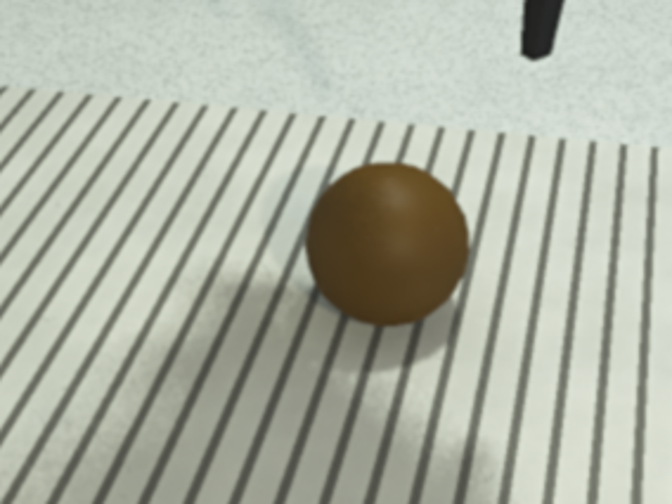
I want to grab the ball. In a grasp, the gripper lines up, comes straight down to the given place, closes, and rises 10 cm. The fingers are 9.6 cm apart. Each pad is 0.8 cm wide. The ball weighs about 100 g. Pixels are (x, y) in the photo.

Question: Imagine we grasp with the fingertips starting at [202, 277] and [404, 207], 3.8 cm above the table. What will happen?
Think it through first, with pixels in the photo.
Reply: Way in: a finger hits the ball at [410, 166].
Answer: A finger hits the ball on the way in.
